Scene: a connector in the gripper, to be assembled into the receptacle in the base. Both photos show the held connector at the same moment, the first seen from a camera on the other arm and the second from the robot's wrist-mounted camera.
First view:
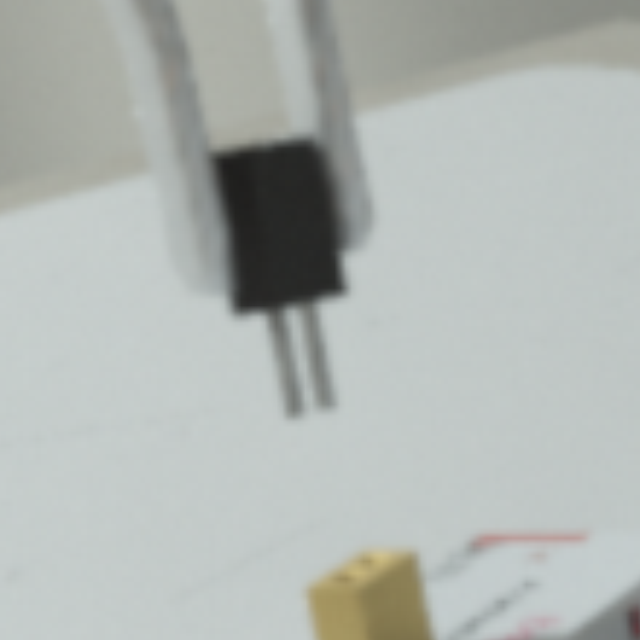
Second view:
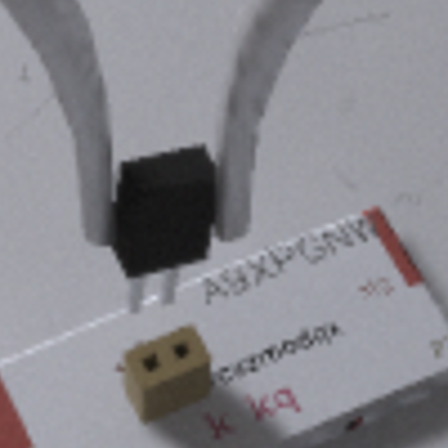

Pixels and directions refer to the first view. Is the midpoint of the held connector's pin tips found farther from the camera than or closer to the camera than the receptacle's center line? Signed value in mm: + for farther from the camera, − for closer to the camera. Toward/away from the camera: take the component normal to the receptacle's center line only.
-1.4
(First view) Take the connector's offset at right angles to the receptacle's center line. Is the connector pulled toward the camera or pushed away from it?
pulled
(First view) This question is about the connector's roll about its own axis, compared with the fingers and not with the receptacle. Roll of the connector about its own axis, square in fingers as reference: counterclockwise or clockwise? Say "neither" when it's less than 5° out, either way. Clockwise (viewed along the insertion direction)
Counterclockwise
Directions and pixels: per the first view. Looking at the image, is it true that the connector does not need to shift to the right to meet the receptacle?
No
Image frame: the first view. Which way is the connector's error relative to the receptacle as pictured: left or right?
Left
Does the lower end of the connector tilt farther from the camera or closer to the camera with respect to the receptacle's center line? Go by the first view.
Closer
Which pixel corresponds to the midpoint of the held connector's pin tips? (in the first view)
[311, 413]
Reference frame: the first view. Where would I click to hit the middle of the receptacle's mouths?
[360, 568]
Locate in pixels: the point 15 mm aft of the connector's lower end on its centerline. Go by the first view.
[272, 211]
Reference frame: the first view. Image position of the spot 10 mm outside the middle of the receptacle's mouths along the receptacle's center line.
[333, 441]
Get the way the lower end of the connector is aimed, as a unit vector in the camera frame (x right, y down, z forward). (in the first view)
[0.18, 0.98, 0.06]
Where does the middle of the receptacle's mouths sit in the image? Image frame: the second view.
[167, 356]
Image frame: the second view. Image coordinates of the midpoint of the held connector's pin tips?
[150, 305]
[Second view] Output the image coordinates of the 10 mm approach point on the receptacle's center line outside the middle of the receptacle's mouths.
[167, 311]
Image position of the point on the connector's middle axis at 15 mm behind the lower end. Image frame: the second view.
[166, 205]
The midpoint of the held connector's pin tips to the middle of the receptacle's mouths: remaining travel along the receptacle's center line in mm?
12.7 mm
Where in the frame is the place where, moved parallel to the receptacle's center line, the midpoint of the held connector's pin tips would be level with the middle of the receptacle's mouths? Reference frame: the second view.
[151, 362]
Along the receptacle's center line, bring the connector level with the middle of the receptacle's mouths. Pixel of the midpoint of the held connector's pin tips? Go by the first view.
[346, 577]
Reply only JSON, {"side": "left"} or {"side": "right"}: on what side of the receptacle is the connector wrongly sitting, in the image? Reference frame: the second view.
{"side": "left"}
